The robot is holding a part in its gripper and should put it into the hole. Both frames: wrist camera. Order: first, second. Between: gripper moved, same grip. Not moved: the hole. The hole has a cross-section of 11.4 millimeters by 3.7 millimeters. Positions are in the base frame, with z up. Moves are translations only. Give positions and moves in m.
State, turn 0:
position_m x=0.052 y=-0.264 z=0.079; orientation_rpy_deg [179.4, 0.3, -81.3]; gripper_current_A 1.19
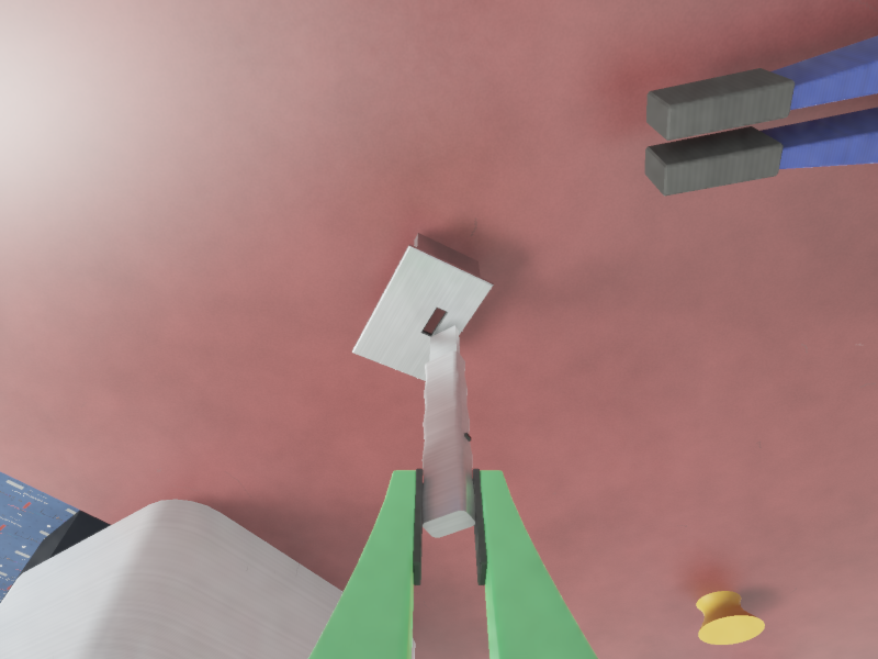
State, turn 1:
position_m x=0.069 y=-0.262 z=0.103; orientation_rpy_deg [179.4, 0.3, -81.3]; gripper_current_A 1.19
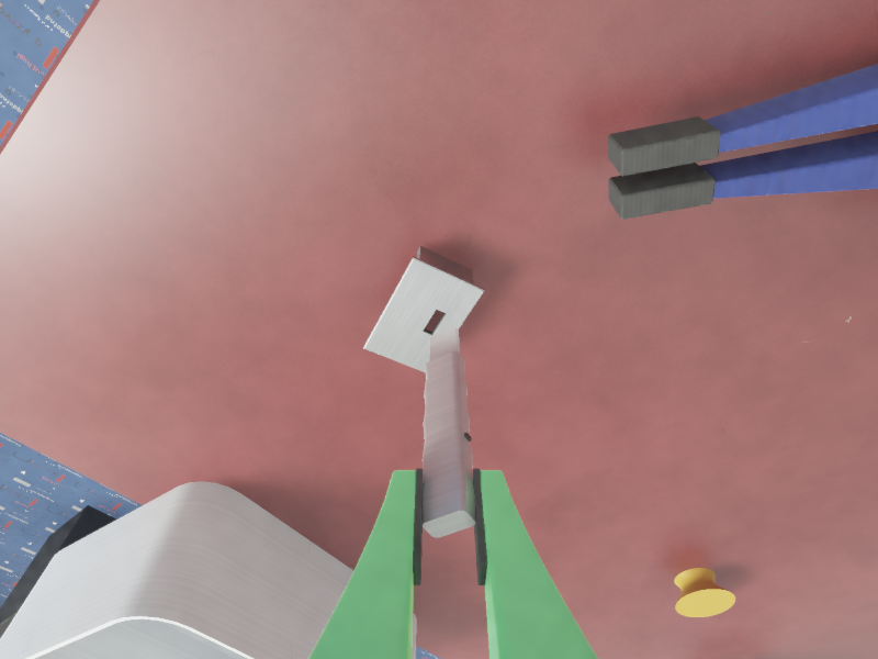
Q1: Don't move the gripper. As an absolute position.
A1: x=0.069 y=-0.262 z=0.103
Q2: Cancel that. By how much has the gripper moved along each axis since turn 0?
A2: x=0.017 y=0.002 z=0.024
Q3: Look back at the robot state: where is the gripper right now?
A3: x=0.069 y=-0.262 z=0.103
